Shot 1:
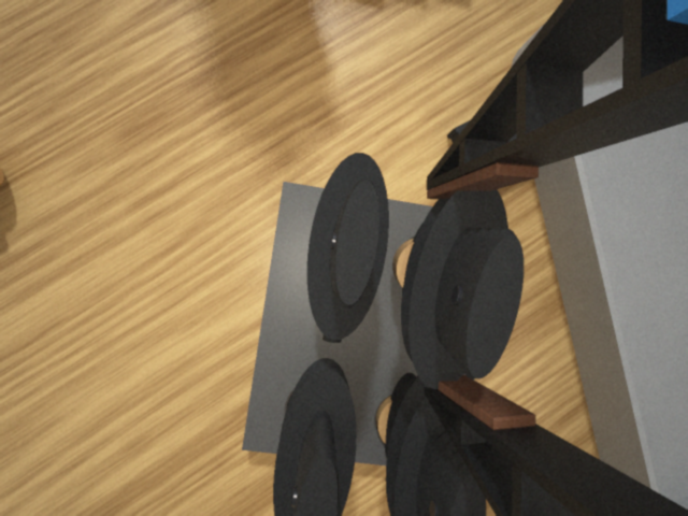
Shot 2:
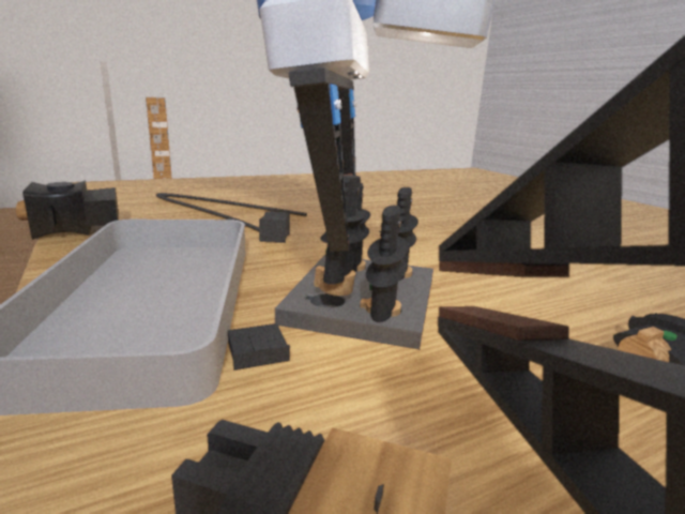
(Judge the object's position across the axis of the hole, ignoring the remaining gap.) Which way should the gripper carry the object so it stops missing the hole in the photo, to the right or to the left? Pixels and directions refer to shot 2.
It should carry it to the left.
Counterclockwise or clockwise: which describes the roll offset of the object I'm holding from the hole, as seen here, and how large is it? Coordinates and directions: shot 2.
Clockwise, 3°.
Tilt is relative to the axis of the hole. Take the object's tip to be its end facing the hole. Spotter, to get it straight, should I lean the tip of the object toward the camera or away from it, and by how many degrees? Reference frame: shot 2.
Away from the camera, 5°
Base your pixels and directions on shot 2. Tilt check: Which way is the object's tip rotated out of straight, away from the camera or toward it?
The tip is rotated 5° toward the camera.
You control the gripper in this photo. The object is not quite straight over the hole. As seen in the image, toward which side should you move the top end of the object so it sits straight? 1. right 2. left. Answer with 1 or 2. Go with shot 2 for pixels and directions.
2
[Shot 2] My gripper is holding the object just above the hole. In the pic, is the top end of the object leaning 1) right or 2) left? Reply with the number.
1
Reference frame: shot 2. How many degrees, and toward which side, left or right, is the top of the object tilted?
5 degrees, right
